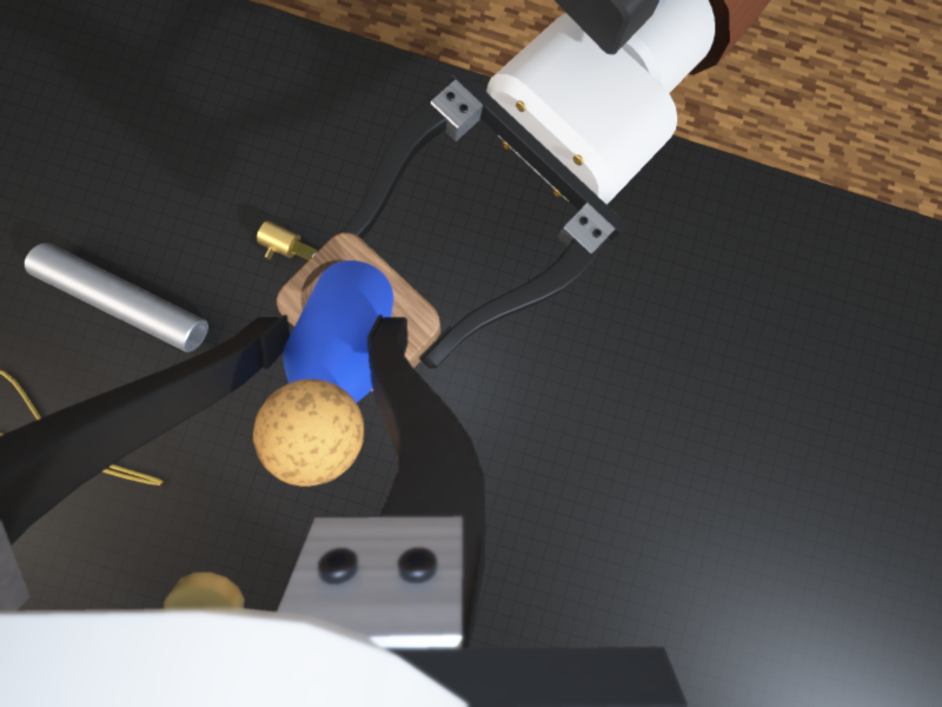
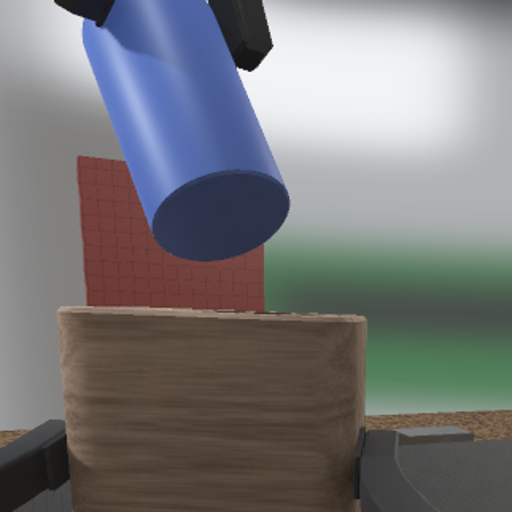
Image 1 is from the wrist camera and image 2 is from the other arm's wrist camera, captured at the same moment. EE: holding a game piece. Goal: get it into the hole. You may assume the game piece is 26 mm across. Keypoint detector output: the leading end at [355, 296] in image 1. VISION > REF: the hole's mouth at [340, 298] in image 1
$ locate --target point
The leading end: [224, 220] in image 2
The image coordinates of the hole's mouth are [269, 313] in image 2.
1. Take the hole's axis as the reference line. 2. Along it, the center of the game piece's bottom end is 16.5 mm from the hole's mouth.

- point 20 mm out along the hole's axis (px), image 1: [327, 288]
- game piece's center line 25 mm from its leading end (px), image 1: [343, 331]
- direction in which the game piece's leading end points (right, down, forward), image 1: [-0.05, -0.51, 0.86]
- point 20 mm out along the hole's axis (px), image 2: [268, 206]
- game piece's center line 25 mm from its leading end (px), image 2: [181, 111]
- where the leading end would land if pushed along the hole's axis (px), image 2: [226, 311]
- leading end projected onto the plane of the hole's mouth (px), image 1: [363, 303]
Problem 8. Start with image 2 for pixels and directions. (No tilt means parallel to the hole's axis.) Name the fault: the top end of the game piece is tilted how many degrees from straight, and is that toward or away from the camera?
30 degrees away from the camera
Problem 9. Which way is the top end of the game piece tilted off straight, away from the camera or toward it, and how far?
Away from the camera, 30 degrees
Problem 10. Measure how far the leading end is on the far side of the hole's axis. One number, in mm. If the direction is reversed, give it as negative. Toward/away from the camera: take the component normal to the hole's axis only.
-2.8
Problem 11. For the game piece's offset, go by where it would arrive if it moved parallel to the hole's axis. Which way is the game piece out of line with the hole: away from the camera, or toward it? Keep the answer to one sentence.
It is out of line toward the camera.
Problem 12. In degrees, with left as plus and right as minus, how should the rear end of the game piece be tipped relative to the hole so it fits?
-18°
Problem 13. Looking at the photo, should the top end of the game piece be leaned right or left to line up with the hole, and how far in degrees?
Right, 18°
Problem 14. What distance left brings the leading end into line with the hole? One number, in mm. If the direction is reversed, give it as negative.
-8.1
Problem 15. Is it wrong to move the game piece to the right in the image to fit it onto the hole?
No
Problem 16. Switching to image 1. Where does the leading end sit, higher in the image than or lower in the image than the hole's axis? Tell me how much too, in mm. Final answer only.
1.8 mm lower
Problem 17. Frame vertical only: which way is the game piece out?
Toward the bottom
